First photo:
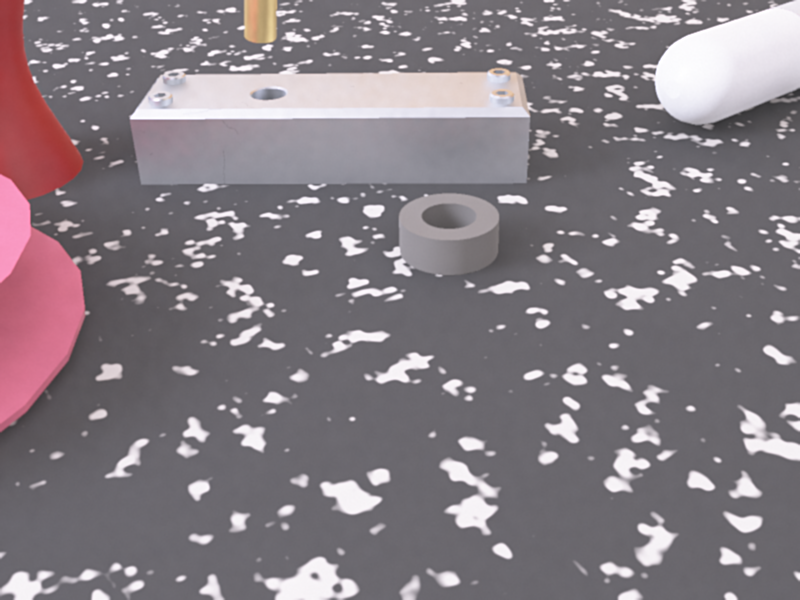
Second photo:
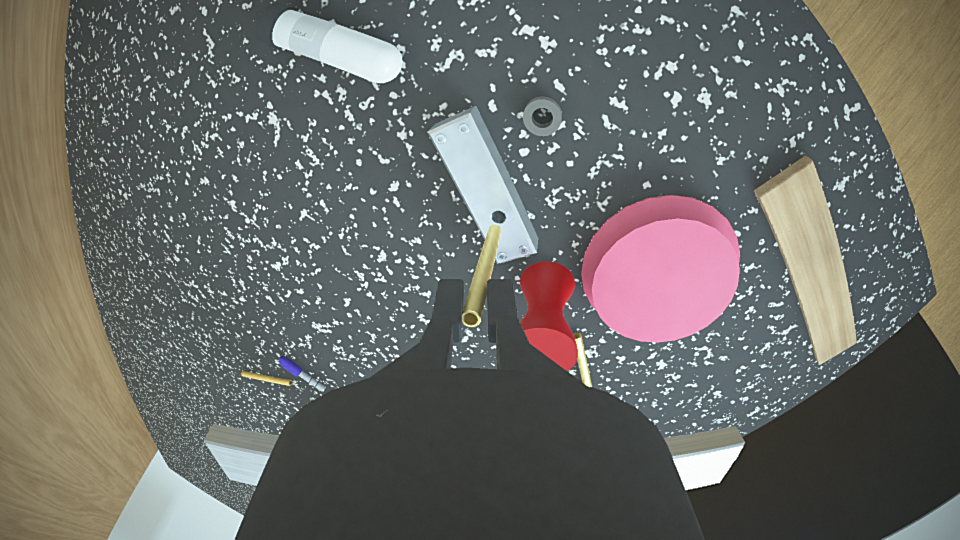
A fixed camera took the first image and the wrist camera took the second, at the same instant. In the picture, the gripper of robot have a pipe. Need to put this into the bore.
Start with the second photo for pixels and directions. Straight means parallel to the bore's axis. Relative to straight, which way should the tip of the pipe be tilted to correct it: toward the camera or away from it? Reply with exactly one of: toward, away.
toward

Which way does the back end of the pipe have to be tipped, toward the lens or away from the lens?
Away from the lens

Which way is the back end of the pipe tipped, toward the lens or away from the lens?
Toward the lens

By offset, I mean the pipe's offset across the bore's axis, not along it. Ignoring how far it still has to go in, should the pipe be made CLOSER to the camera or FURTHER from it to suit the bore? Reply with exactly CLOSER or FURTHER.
CLOSER
